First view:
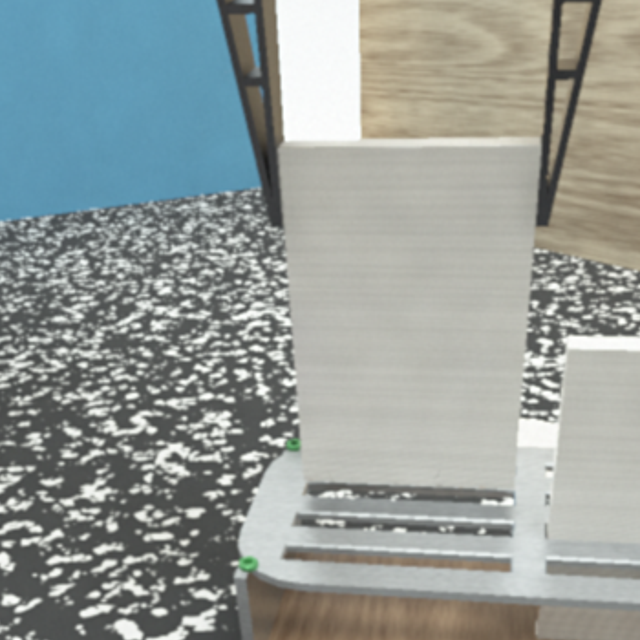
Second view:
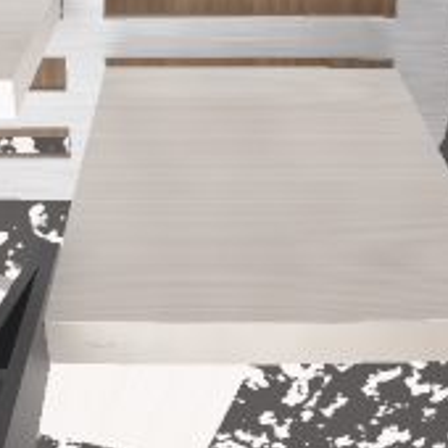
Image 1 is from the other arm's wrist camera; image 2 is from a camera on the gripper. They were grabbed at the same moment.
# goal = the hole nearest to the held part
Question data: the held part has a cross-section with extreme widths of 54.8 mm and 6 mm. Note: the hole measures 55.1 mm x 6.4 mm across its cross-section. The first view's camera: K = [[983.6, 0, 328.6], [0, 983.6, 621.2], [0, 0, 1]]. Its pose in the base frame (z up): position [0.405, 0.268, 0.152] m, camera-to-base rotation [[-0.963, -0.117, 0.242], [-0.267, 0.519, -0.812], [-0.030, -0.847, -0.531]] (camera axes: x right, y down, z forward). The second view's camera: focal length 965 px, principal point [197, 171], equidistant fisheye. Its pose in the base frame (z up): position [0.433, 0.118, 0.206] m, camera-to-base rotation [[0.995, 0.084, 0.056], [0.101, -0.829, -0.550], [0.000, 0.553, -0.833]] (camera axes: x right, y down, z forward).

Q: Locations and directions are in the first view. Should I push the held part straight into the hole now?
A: Yes. It's lined up and straight, so push it straight in.
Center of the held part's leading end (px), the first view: [408, 479]
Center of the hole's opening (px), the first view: [408, 493]
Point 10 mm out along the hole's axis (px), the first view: [408, 459]
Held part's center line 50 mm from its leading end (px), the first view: [408, 290]
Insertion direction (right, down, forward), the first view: [0.05, 0.78, 0.63]
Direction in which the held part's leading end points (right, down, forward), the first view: [0.05, 0.78, 0.63]
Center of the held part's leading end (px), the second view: [251, 81]
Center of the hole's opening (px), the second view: [250, 73]
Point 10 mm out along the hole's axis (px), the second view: [253, 93]
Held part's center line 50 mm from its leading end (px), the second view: [269, 210]
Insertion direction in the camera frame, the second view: [0.00, -0.45, 0.89]
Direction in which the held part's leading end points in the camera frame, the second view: [0.00, -0.45, 0.89]
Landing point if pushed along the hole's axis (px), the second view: [250, 73]
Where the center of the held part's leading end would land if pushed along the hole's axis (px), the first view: [408, 493]
